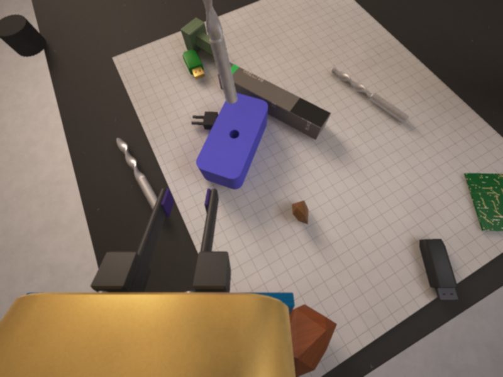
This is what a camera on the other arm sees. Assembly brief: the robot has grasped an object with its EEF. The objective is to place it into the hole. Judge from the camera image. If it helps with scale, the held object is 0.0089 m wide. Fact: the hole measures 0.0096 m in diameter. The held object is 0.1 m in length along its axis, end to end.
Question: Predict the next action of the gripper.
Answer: Tilt the object's rear end 4° right and 11° toward the camera, pivoting on its leading end. Shift the object 2.6 mm left and 2.0 mm toward the camera. Then guide it straight in.
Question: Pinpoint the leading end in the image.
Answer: (232, 100)
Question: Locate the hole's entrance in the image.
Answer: (234, 134)
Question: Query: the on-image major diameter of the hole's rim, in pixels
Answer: 10 px
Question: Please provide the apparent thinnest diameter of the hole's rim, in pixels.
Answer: 9 px
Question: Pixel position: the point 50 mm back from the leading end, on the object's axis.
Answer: (213, 27)
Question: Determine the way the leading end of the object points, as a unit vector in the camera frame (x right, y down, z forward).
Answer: [0.13, 0.49, 0.86]
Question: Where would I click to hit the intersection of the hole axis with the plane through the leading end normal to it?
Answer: (228, 103)
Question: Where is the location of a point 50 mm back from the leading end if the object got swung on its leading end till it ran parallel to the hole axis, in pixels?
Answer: (222, 36)
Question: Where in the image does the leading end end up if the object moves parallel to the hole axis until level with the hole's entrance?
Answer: (236, 131)
